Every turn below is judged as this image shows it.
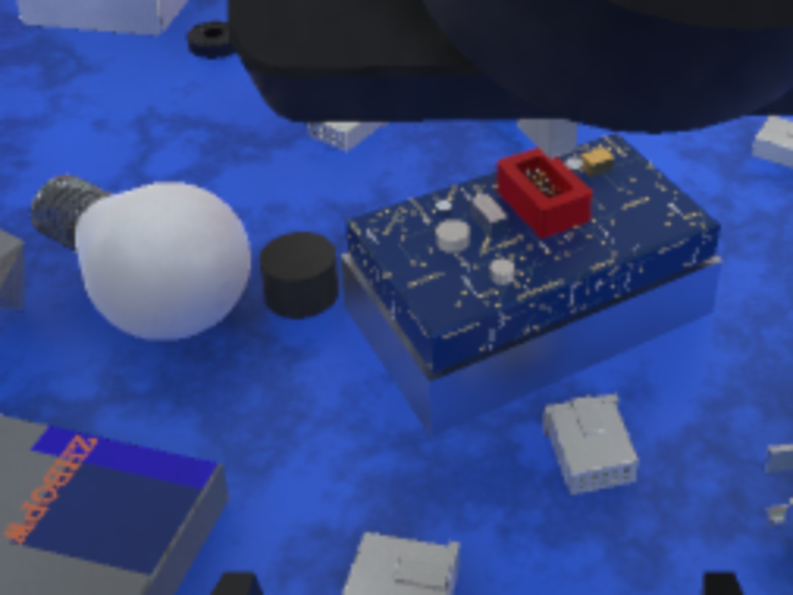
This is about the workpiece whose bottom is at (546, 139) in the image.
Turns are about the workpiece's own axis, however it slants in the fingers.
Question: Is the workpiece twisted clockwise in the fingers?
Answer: no

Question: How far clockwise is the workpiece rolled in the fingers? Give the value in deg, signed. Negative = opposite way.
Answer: -26
